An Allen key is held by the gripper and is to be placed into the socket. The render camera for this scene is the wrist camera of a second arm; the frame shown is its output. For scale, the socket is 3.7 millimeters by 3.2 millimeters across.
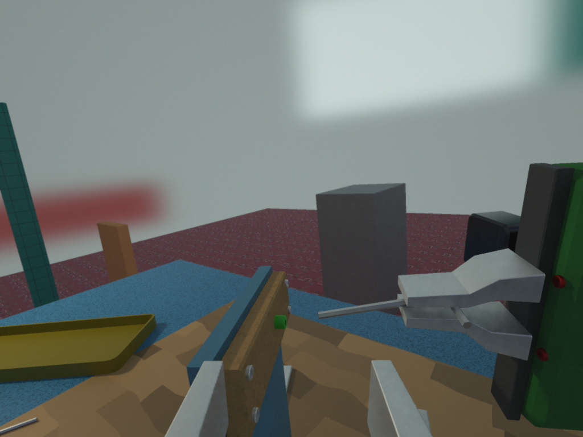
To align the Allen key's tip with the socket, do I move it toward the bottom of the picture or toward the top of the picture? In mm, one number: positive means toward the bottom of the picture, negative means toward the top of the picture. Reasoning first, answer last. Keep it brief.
Tip at (318, 315), socket at (285, 322)
Gap along the axis ≈ 15.5 mm
Pushed straight in, it lands at (288, 315)
Its miss has a component of 6.4 px toward the top of the picture
Scale that way ≈ 2.13 px/mm
Offset = 6.4 / 2.13 = 3.0 mm
Answer: 3.0

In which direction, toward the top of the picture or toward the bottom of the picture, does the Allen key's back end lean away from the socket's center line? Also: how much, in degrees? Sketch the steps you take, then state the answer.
Tip at (318, 315)
30 mm back along its center line: (380, 306)
If it were straight, that would be at (381, 315)
The difference has a component of 9.1 px toward the top of the picture
At about 2.2 px/mm, that's 9.1 / 2.2 = 4.1 mm
Its back end leans asin(4.1 / 30) = 8° that way, so its tip points toward the bottom of the picture
Answer: 8 degrees up

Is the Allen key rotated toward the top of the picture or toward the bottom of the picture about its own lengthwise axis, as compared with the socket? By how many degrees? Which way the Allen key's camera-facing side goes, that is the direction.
Can't tell exactly from this view: probably between 11 degrees up and 54 degrees down. A closer look or another angle would help.

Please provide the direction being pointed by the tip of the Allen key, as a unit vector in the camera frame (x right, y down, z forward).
[-0.96, 0.22, 0.20]

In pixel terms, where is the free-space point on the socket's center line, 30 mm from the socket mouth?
(348, 322)

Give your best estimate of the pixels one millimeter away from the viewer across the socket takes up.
0.4
